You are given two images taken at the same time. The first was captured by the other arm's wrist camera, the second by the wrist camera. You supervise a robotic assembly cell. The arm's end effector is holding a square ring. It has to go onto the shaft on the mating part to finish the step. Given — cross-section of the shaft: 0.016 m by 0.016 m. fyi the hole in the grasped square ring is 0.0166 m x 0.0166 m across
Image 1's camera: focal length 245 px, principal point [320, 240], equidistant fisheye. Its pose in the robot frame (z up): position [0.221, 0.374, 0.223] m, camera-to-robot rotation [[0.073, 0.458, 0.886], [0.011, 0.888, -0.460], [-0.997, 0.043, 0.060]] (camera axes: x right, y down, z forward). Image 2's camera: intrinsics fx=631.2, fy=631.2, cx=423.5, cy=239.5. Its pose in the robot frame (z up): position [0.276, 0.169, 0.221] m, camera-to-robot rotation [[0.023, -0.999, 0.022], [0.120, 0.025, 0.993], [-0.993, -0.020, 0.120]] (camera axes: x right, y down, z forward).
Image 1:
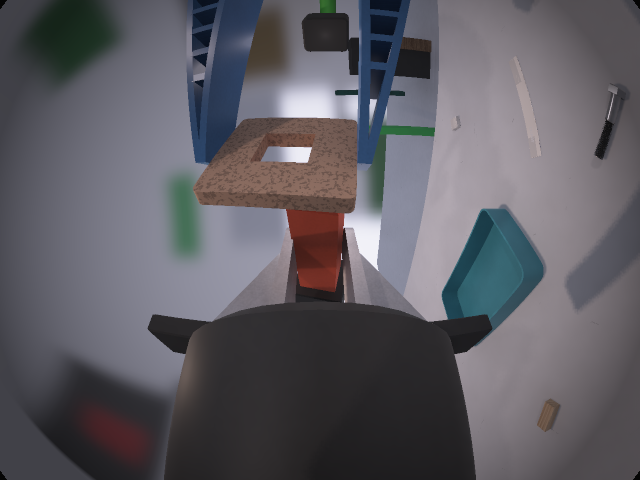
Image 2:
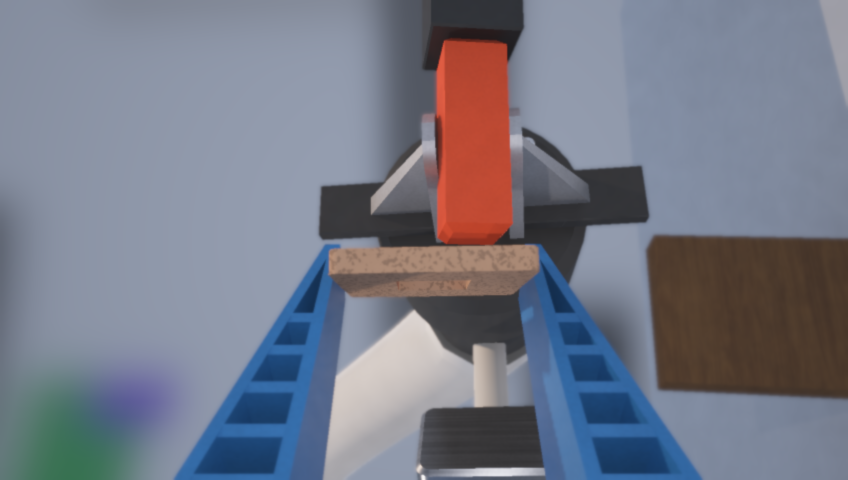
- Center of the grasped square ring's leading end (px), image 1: [286, 160]
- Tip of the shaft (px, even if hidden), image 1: [317, 190]
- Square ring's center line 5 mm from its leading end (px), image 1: [284, 146]
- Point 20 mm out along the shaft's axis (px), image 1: [315, 131]
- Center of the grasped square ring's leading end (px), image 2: [432, 263]
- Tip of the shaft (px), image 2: [473, 239]
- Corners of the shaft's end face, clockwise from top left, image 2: [453, 232], [502, 233], [492, 245], [446, 243]
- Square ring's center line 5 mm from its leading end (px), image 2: [432, 284]
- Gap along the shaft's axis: 7.3 mm
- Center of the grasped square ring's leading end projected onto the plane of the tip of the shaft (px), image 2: [432, 233]
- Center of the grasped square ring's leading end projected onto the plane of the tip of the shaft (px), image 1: [288, 178]
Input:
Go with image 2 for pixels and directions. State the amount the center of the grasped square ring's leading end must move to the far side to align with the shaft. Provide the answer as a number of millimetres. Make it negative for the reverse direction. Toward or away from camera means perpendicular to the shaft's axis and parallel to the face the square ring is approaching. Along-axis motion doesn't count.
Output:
5.8
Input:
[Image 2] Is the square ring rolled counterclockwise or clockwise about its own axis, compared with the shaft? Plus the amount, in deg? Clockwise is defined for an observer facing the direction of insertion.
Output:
5.7 deg counterclockwise
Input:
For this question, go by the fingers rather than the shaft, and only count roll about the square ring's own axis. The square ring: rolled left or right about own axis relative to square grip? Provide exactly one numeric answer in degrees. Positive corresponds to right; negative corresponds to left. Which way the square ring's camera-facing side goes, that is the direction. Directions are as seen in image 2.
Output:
0.0
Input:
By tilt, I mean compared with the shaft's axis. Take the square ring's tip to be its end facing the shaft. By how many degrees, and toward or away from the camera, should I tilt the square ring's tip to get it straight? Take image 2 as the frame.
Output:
2.0 degrees, away from the camera.
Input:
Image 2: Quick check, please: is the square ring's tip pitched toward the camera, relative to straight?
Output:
Yes
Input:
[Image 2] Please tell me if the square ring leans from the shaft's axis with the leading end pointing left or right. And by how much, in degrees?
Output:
1.0 deg left
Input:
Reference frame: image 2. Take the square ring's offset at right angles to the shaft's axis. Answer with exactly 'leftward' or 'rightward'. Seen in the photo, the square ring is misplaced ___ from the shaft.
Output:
leftward
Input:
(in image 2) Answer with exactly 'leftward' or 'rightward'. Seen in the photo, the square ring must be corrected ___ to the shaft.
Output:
rightward
